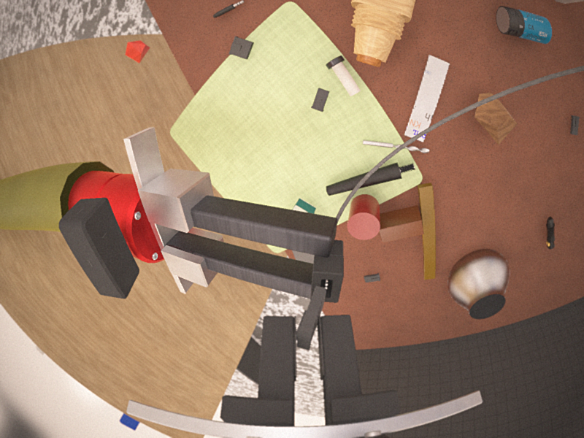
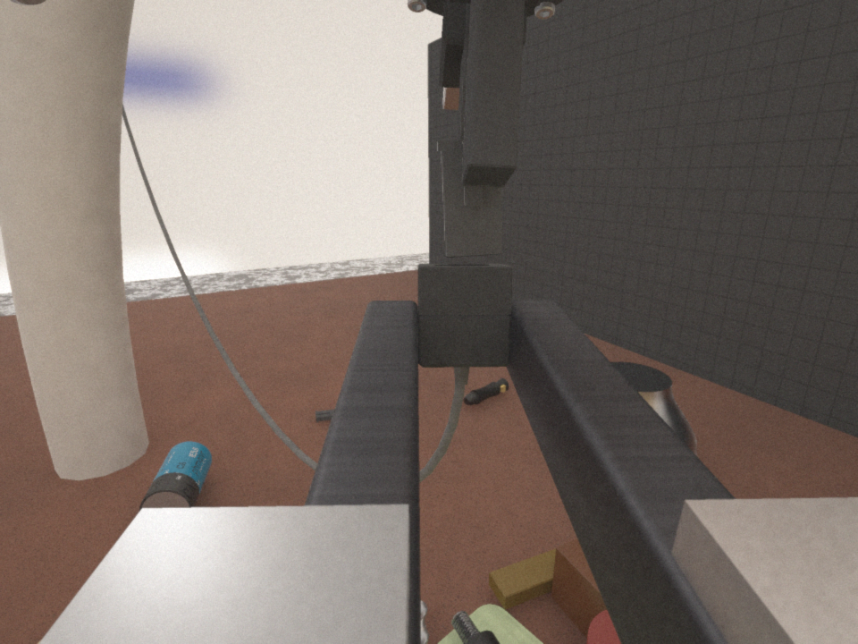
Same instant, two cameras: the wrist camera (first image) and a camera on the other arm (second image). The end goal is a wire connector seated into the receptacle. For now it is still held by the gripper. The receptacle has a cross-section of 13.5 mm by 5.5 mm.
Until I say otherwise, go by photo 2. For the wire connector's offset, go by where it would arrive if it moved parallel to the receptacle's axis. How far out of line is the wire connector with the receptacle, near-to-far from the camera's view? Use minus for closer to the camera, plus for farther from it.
-2 mm

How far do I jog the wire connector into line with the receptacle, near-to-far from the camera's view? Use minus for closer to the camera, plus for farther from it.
+2 mm

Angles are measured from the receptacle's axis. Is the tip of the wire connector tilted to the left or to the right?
The tip is tilted to the right.

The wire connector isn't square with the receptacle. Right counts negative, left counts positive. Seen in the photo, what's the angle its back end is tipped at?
2.4°

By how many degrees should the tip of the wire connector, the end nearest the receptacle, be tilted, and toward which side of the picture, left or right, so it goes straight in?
2.4° to the left

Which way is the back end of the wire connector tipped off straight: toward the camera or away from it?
The back end is tipped toward the camera.

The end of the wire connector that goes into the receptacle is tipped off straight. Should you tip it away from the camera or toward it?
toward

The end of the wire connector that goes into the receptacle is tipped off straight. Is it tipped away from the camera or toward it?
away

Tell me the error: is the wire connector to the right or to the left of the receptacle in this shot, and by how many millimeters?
To the right, 2 millimeters
